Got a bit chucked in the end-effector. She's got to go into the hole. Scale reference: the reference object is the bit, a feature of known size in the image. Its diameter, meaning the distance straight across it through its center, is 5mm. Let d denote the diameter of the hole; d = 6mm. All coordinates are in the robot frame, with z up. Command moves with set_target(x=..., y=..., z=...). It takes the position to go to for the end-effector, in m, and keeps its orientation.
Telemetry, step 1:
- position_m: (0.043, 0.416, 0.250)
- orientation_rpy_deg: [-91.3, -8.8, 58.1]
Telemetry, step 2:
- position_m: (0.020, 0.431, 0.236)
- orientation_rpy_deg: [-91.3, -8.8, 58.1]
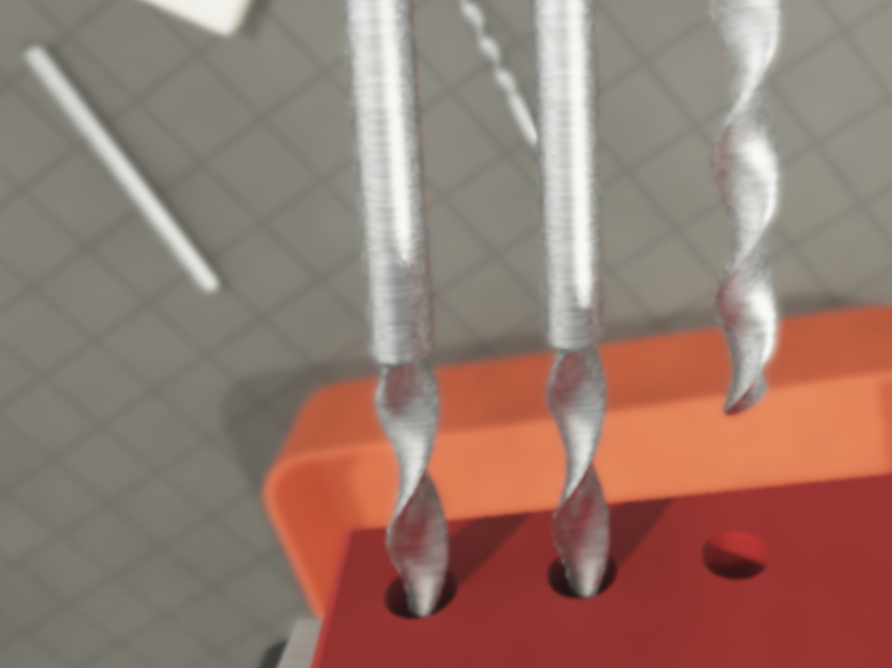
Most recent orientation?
[-91.3, -8.8, 58.1]
